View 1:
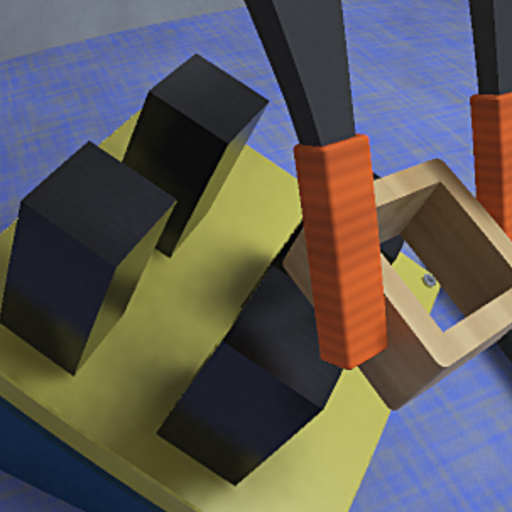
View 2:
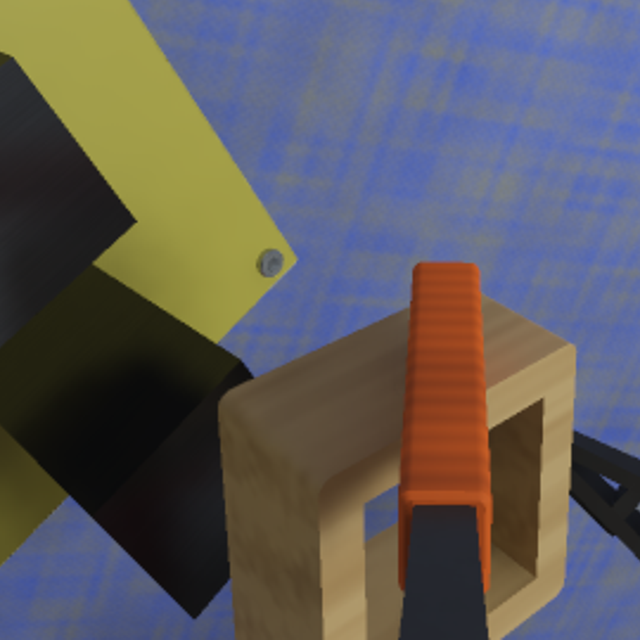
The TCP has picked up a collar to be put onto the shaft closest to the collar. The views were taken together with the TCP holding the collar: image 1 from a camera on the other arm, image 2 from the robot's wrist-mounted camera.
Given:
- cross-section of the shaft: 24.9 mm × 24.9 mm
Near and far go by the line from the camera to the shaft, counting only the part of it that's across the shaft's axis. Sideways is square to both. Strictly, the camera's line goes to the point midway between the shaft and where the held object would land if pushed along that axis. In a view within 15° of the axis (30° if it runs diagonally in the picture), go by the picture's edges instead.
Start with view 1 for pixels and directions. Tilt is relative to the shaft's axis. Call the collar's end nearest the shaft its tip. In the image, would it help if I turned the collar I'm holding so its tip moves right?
No
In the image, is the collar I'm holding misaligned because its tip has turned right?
Yes
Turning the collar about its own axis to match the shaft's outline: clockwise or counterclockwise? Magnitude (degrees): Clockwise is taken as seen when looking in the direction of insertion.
27° counterclockwise
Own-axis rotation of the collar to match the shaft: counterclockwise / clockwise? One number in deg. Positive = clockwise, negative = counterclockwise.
-27
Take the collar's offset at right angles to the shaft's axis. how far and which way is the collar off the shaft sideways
10 mm right
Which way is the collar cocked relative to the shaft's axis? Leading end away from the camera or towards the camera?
Away
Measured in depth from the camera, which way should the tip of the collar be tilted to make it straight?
Toward the camera
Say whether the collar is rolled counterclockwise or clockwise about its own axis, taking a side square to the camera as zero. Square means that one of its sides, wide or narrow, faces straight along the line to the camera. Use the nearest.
Clockwise
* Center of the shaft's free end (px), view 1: x=296, y=334
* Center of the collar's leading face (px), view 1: x=397, y=301
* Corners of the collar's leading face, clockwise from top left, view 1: x=278, y=261, x=400, y=209, x=501, y=337, x=391, y=414
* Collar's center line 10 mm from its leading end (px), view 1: x=421, y=274
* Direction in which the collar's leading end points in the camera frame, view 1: [-0.32, 0.50, 0.80]
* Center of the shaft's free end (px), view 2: x=217, y=491
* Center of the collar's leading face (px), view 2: x=356, y=460
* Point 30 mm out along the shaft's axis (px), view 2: x=365, y=613
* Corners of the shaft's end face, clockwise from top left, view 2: x=241, y=359, x=323, y=468, x=194, y=620, x=91, y=517
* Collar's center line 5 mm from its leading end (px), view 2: x=382, y=482
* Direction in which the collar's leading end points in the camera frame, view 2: [-0.66, -0.24, 0.71]
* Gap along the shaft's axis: 20 mm
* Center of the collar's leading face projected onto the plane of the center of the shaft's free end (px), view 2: x=262, y=397
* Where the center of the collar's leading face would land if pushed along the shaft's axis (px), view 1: x=350, y=348
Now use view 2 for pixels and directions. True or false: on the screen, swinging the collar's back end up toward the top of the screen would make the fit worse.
False
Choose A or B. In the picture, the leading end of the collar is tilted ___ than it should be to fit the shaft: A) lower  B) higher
B
